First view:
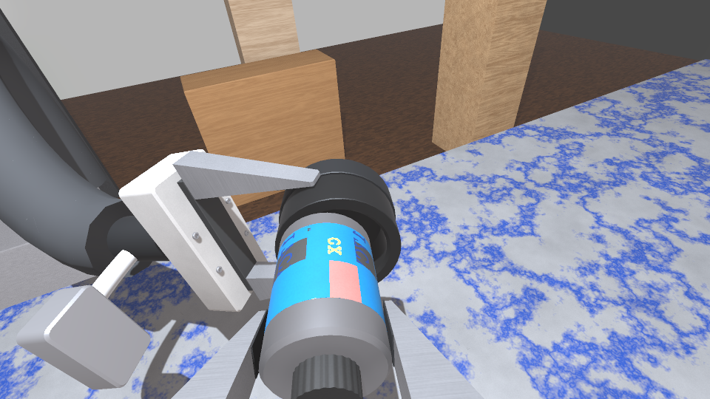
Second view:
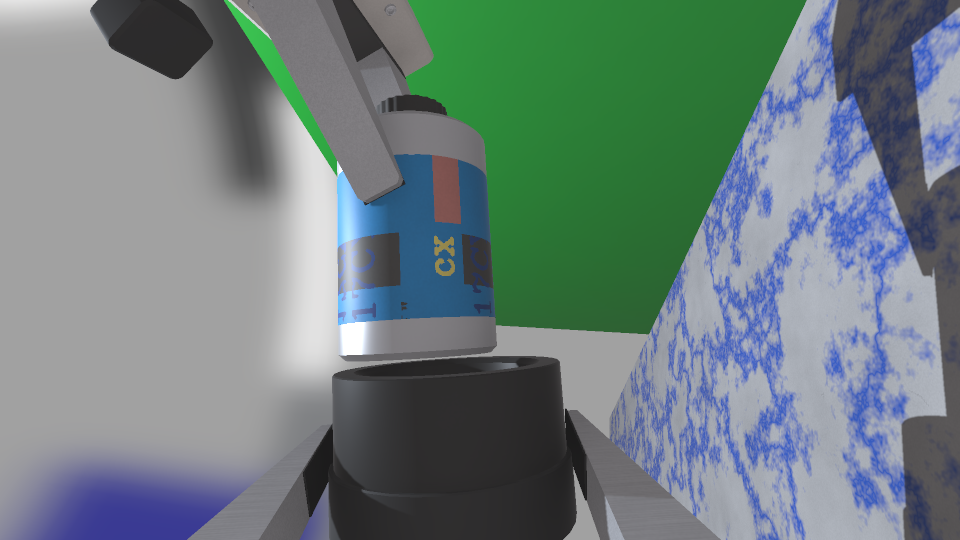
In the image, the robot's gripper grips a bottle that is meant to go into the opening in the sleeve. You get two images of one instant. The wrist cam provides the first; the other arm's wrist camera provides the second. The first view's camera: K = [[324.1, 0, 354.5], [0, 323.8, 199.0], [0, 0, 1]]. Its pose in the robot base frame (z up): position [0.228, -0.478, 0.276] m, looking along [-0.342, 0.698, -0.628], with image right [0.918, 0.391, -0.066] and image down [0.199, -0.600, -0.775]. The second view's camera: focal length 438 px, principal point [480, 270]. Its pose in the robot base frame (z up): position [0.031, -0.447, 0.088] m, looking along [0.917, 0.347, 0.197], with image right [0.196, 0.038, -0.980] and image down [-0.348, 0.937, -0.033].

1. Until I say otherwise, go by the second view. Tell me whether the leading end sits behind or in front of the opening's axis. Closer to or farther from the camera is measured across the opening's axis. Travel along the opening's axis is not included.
in front

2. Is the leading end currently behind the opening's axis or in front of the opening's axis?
in front

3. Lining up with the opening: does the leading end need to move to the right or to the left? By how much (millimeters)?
9 mm right

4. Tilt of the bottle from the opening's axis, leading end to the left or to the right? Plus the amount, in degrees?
0 deg

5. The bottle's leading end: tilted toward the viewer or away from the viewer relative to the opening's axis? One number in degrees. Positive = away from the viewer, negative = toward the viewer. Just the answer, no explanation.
-1
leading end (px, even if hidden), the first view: [325, 247]
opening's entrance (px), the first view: [338, 251]
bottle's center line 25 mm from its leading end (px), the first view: [325, 278]
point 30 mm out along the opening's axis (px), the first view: [339, 289]
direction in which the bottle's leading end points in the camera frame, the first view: [-0.08, -0.53, 0.85]
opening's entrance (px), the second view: [448, 365]
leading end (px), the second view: [419, 355]
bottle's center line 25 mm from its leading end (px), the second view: [417, 282]
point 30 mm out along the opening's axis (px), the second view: [444, 280]
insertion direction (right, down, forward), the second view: [0.06, 0.99, -0.13]
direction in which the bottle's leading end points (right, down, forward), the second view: [0.06, 0.99, -0.15]
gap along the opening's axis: 4 mm
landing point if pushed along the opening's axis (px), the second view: [420, 368]
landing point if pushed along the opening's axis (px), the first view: [325, 243]
